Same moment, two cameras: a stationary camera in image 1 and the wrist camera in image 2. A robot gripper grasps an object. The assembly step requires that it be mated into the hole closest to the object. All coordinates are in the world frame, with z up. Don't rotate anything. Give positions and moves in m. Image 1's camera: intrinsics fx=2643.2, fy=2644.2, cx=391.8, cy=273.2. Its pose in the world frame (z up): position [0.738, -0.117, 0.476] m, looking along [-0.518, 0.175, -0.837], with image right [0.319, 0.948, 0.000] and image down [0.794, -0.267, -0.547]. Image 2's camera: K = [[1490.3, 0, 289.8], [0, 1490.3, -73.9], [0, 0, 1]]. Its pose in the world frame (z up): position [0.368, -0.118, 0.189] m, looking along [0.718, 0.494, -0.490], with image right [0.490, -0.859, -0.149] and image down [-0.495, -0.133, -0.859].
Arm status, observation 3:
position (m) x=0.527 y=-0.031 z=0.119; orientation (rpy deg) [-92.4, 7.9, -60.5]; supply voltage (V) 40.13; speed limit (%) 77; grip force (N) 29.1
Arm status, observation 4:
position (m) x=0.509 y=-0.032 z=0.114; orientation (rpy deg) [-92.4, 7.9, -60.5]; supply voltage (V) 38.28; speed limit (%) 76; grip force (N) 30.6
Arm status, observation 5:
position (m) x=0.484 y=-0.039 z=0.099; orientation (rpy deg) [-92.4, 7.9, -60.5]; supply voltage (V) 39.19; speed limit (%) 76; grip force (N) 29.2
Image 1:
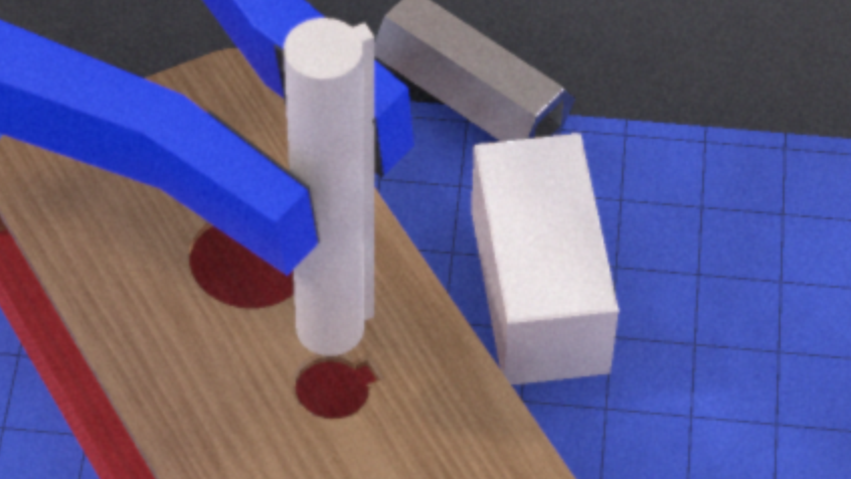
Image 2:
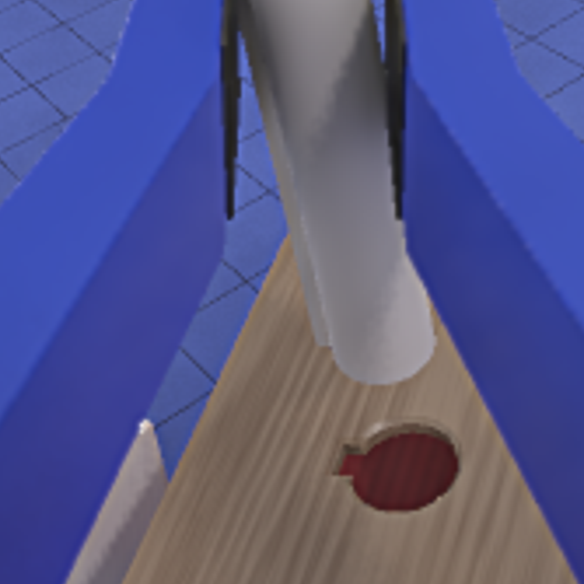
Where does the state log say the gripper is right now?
x=0.484 y=-0.039 z=0.099
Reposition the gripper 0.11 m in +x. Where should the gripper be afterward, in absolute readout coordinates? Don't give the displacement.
x=0.594 y=-0.039 z=0.099
